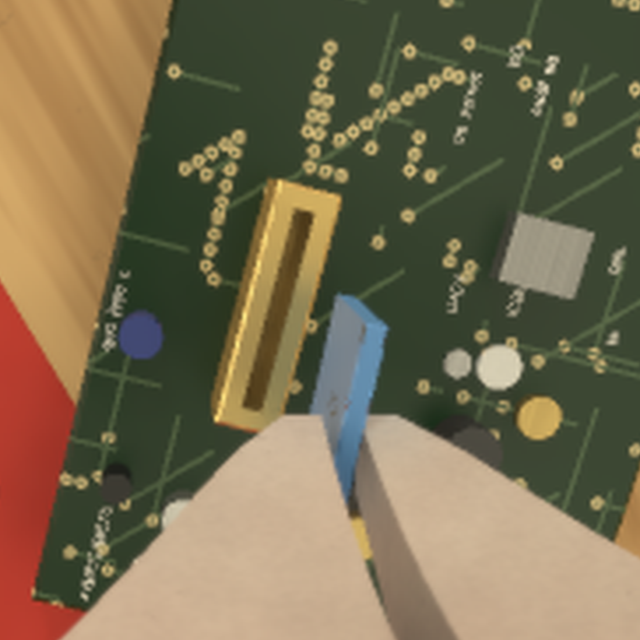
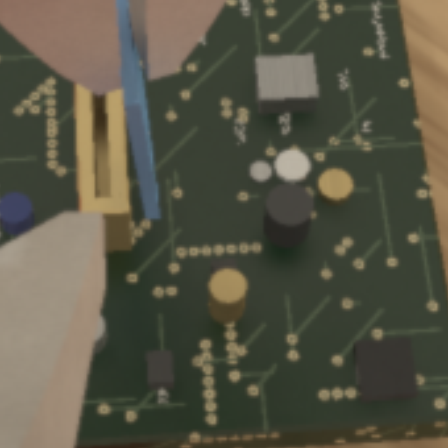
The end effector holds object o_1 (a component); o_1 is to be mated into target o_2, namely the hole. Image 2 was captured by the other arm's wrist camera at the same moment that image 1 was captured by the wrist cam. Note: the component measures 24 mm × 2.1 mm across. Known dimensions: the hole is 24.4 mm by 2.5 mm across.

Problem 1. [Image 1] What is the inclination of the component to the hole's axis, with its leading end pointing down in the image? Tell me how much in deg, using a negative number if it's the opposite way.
1
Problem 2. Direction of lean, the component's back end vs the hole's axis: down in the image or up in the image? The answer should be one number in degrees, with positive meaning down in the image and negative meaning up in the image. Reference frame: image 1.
-1
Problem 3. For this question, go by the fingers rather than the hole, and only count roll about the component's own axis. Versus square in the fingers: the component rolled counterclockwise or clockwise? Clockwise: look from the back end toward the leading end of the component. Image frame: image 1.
Clockwise
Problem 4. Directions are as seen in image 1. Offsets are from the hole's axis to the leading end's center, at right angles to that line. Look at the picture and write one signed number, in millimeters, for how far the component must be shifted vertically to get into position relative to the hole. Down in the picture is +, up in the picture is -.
-9 mm
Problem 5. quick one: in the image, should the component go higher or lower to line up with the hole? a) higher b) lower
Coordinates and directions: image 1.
a
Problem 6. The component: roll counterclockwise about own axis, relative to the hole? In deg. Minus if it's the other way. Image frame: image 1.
3
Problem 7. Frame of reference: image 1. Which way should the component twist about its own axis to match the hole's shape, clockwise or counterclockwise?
Clockwise
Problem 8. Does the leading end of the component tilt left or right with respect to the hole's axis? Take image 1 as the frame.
Right
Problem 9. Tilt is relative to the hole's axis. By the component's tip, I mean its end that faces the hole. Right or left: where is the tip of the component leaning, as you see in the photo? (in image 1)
right
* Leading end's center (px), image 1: (322, 397)
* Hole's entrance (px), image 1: (277, 312)
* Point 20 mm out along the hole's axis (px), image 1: (295, 335)
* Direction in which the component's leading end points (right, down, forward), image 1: [0.02, -0.21, 0.98]
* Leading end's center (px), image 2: (145, 150)
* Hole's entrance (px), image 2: (100, 130)
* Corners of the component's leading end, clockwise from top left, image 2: (130, 85), (143, 84), (160, 218), (146, 220)
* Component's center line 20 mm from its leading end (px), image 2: (132, 77)
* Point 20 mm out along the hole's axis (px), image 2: (92, 59)
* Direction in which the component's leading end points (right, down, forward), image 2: [0.04, 0.43, 0.90]
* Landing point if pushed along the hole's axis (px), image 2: (146, 169)
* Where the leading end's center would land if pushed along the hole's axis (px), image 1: (316, 387)
